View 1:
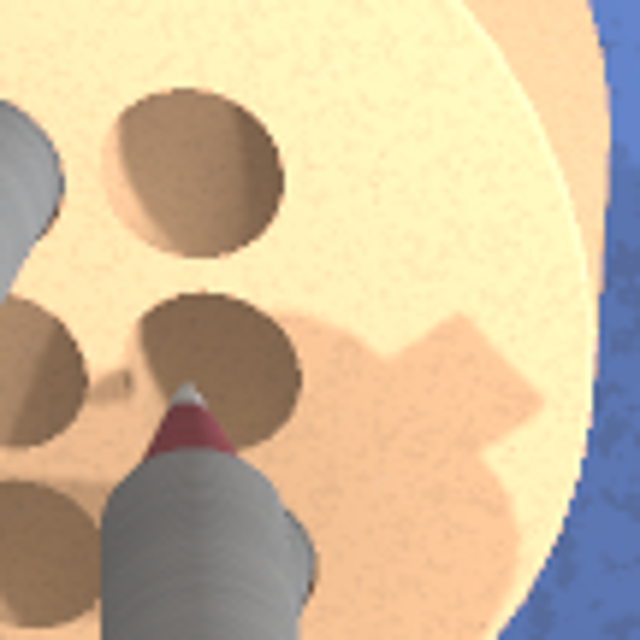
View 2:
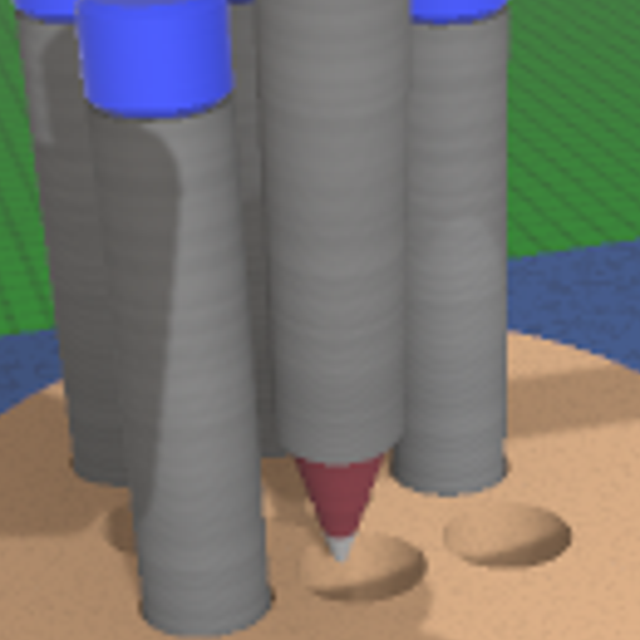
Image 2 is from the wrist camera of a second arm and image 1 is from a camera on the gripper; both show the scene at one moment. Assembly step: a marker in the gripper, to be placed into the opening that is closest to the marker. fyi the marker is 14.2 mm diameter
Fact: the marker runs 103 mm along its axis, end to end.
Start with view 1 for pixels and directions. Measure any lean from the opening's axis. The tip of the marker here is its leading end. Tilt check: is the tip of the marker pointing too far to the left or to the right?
left
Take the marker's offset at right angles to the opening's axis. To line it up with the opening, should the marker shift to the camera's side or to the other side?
the camera's side
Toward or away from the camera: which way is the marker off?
Away from the camera
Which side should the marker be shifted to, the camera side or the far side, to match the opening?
The camera side, 2 mm.
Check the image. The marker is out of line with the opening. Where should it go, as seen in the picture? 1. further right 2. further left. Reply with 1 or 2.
1
